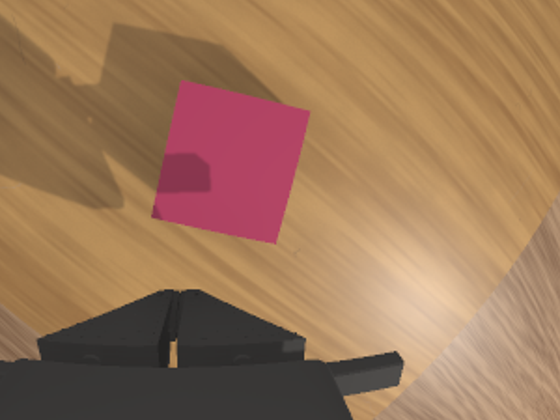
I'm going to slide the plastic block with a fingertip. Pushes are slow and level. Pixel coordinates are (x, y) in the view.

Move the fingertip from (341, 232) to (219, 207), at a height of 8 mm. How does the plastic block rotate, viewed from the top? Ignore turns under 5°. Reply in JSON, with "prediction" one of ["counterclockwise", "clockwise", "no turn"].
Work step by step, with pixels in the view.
In the view, it goes mostly left.
The center of mass is at (227, 158).
The push's line passes below the center of mass.
Pushing left, below the center of mass, turns it clockwise.
Answer: {"prediction": "clockwise"}
